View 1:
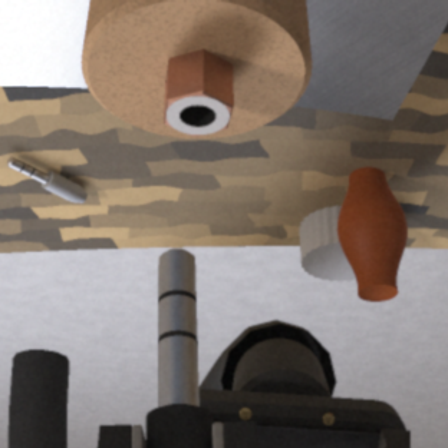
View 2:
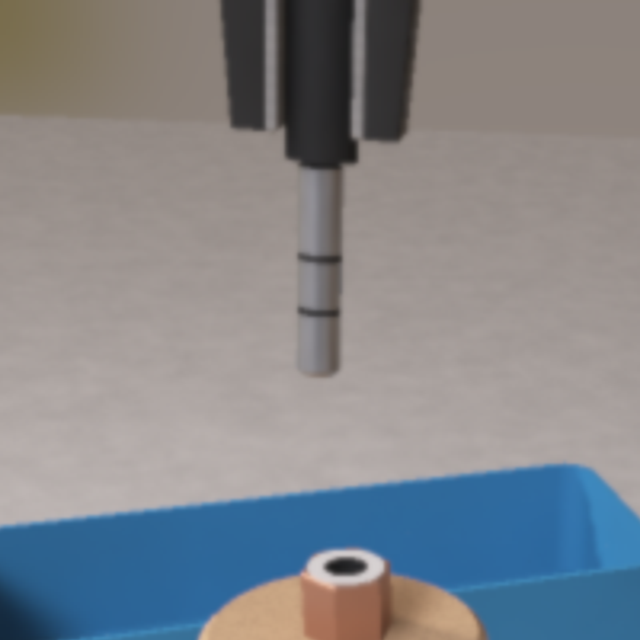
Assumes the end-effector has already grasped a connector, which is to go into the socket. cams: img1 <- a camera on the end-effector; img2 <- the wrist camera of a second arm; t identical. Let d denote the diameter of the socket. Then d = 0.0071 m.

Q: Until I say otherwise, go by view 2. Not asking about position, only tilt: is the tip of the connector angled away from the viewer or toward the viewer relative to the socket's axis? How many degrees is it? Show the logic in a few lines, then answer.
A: If it were straight, the connector would be seen about 70° from end-on
It's seen about 76° from end-on
Its rear end leans 76 - 70 = 6° away from the viewer, so its tip points toward the viewer
=> 6° toward
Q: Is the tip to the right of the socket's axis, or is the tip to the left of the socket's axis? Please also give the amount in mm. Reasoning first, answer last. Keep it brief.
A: Tip at [318, 374], socket at [346, 566]
Gap along the axis ≈ 31.1 mm
Pushed straight in, it lands at [327, 564]
Its miss has a component of 18.6 px to the left
Scale that way ≈ 6.39 px/mm
Offset = 18.6 / 6.39 = 2.9 mm
=> 2.9 mm left
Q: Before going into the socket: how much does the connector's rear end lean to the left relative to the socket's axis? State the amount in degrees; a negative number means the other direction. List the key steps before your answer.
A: Tip at [318, 374]
30 mm back along its center line: [321, 159]
If it were straight, that would be at [308, 163]
The difference has a component of 12.6 px to the right
At about 7.31 px/mm, that's 12.6 / 7.31 = 1.7 mm
Its rear end leans asin(1.7 / 30) = 3° that way, so its tip points to the left
=> -3
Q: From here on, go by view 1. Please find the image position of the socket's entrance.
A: [197, 116]
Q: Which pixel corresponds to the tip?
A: [176, 255]
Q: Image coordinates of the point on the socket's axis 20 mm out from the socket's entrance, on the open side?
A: [195, 202]
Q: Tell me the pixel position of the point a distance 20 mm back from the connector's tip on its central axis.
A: [178, 359]
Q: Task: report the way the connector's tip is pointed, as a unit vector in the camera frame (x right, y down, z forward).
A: [-0.03, -0.92, 0.39]
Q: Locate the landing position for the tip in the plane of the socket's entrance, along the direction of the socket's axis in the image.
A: [181, 114]
